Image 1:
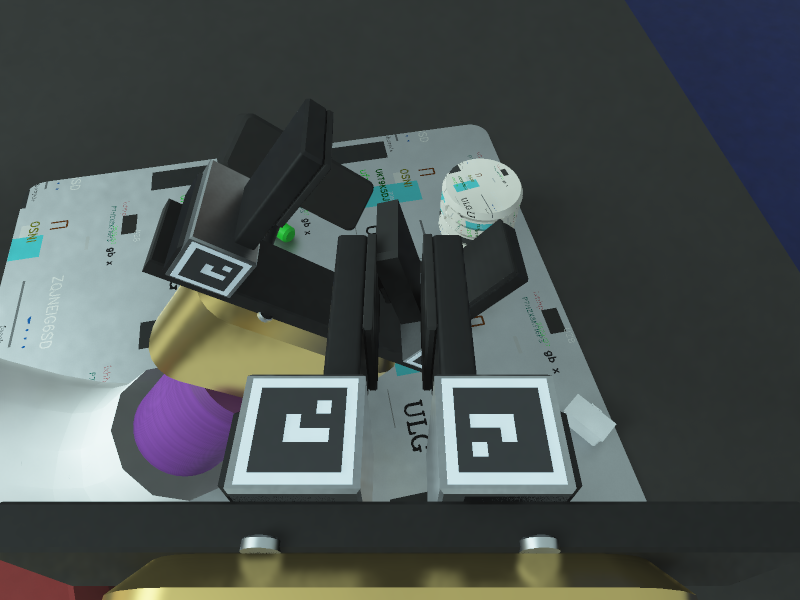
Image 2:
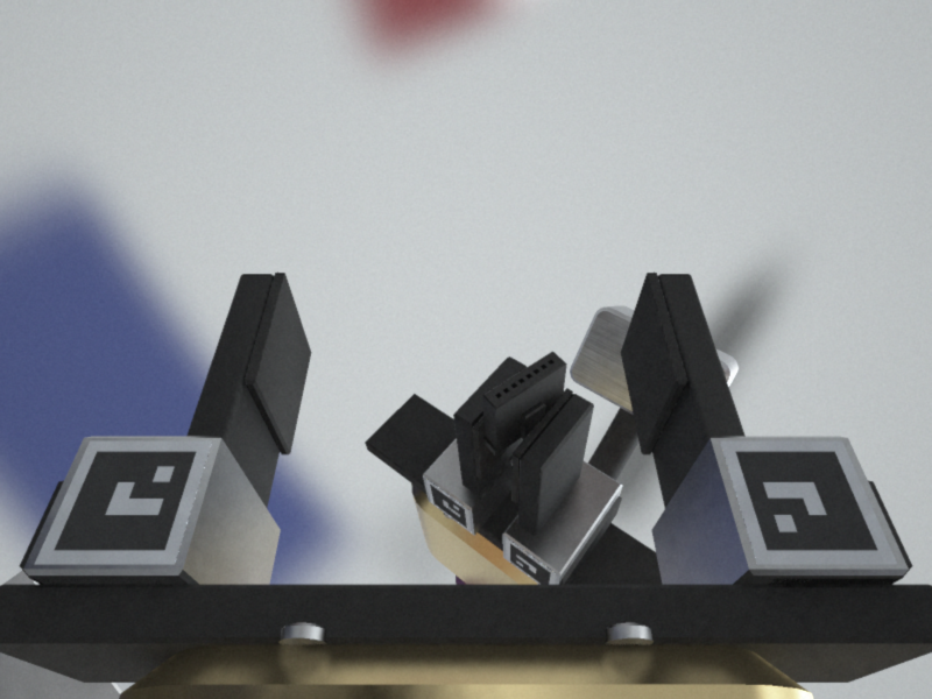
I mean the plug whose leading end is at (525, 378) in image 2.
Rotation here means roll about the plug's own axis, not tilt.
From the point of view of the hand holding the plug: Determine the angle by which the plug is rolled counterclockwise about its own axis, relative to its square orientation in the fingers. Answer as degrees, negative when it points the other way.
+15
